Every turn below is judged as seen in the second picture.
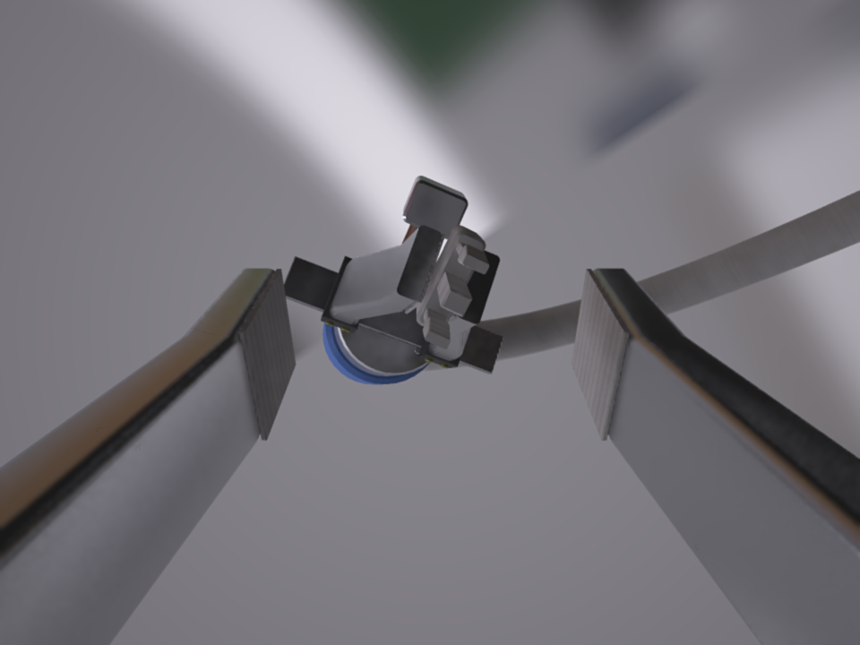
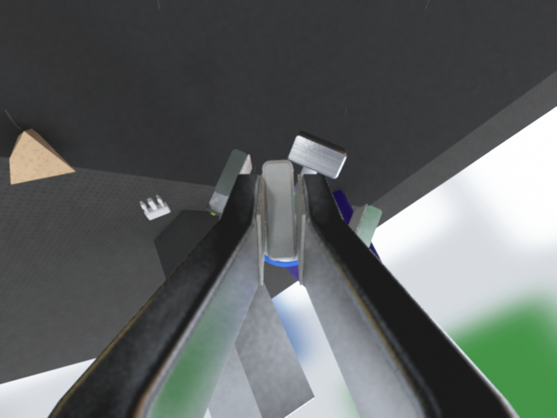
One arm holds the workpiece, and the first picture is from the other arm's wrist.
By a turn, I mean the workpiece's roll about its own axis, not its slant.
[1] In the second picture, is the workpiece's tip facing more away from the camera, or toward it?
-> Away
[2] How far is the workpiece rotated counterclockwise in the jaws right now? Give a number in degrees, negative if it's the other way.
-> 3
